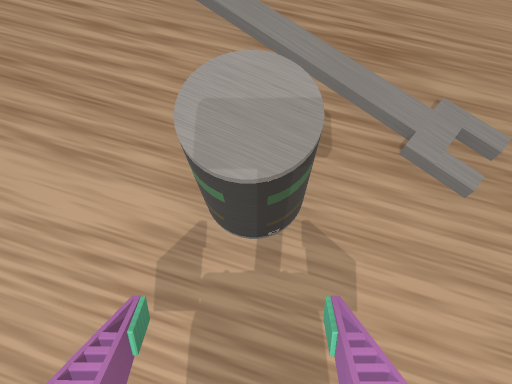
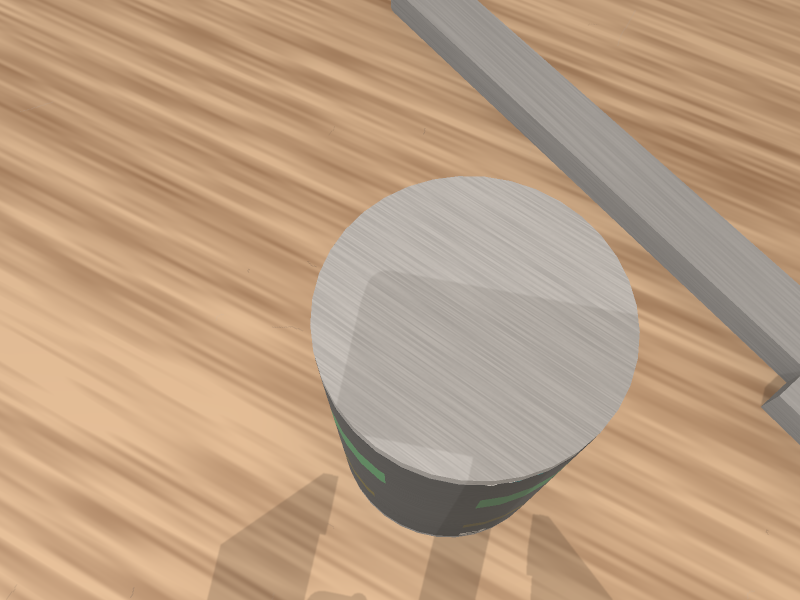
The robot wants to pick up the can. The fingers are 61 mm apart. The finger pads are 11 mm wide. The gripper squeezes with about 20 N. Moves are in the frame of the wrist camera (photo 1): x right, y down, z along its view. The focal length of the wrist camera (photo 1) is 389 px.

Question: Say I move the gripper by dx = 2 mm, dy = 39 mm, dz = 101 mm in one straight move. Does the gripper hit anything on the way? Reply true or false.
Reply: false

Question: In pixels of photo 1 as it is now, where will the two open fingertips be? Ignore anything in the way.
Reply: [198, 322] and [298, 322]

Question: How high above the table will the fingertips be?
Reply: 26 mm

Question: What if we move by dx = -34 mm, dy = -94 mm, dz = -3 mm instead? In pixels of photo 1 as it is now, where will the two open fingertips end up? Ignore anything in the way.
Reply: [45, 34] and [224, 32]

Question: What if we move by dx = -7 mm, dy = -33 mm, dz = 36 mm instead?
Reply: [154, 207] and [293, 207]

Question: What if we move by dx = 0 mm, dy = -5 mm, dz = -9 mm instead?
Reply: [141, 299] and [328, 299]

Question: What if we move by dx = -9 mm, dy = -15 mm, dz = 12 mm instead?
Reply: [134, 257] and [295, 257]

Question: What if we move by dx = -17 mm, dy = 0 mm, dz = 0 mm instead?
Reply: [99, 307] and [275, 307]

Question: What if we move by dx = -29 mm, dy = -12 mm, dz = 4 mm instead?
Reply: [70, 270] and [241, 270]
